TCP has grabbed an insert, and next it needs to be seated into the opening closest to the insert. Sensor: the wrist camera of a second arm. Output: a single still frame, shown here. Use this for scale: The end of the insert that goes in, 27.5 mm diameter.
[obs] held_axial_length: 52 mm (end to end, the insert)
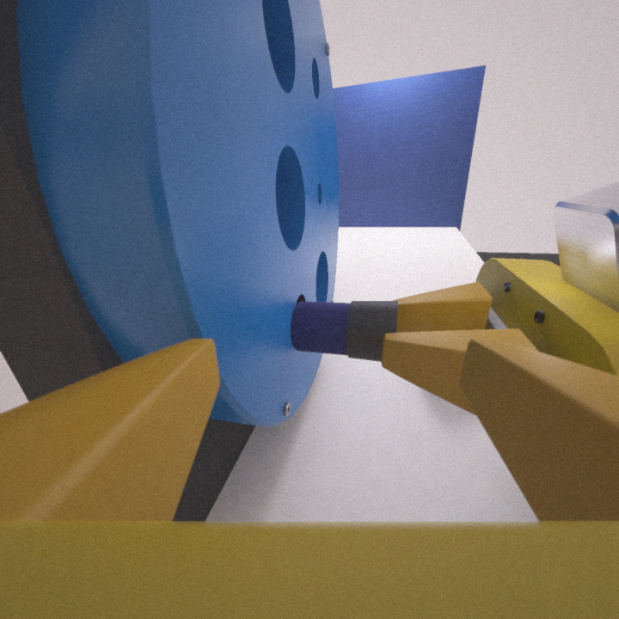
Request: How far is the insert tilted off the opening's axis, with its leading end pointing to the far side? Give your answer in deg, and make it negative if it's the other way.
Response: 3
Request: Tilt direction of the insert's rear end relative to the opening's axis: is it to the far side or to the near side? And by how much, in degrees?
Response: near side, 3 degrees
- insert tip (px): [298, 326]
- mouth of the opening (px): [300, 318]
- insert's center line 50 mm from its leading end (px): [392, 331]
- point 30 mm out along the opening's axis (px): [353, 321]
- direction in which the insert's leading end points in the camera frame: [-0.95, -0.04, 0.30]
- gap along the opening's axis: 1 mm
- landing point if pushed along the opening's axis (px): [297, 325]
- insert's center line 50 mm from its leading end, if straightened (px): [392, 332]
